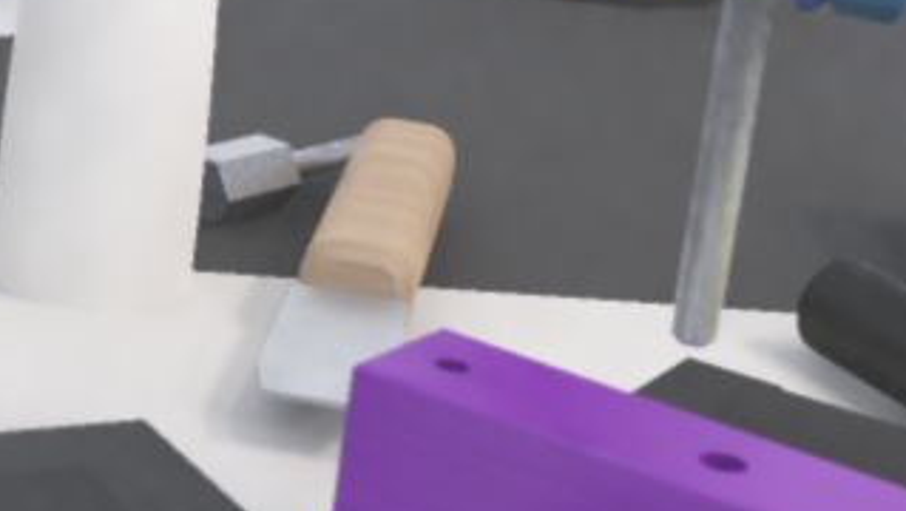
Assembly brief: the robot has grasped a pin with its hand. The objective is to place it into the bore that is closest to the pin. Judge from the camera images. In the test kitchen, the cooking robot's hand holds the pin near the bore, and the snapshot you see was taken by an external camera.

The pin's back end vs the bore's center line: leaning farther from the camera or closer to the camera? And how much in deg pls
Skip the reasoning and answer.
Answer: 0°
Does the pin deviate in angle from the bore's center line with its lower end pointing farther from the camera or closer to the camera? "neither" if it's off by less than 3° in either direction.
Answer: neither
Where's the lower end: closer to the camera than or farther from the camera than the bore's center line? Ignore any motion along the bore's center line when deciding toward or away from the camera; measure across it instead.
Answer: Closer
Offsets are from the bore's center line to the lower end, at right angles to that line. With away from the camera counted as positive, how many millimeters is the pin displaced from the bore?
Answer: -2 mm
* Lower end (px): (692, 341)
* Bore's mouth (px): (723, 462)
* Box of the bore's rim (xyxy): [697, 452, 748, 473]
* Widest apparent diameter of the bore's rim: 52 px
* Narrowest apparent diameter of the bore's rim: 19 px
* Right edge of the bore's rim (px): (748, 467)
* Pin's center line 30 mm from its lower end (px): (746, 15)
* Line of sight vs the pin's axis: 71°
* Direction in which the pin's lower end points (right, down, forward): [-0.11, 0.95, 0.28]
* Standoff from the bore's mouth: 11 mm
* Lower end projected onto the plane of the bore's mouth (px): (671, 458)
